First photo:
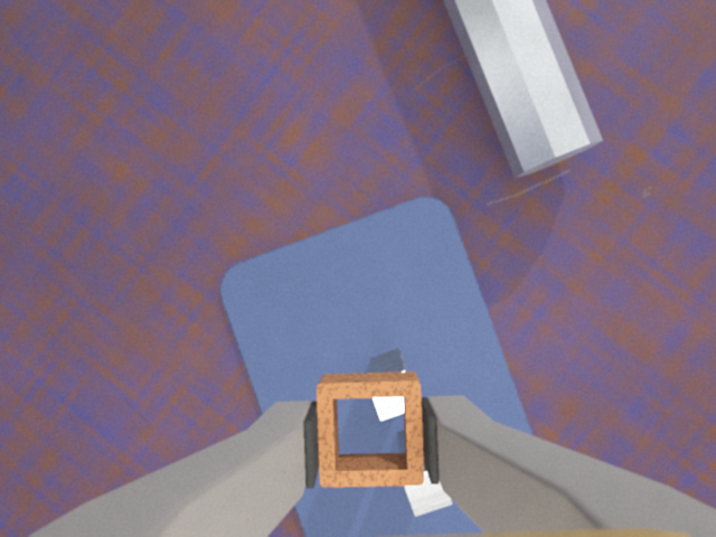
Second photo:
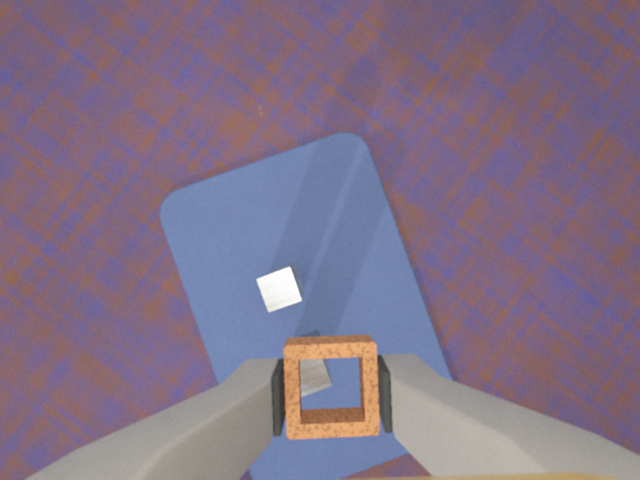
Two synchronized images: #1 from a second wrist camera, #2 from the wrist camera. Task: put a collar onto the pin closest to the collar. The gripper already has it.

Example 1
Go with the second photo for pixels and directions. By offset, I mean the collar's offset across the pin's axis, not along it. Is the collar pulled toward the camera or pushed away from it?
pulled

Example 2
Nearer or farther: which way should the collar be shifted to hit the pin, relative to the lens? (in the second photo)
Farther

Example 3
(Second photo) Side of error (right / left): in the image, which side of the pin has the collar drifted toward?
Right

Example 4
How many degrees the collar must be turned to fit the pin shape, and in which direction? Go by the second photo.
18° counterclockwise

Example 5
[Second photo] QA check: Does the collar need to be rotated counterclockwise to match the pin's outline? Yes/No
Yes

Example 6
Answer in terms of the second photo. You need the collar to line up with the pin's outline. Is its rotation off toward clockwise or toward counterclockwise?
It's off toward clockwise.
